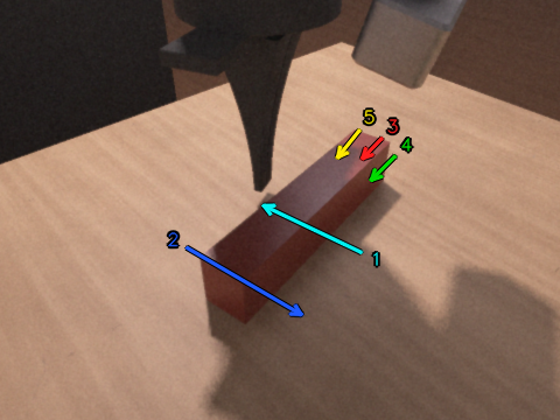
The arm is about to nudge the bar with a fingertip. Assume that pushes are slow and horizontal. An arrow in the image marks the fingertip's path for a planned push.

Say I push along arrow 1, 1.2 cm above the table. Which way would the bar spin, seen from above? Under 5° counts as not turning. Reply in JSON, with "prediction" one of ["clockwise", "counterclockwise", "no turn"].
{"prediction": "clockwise"}
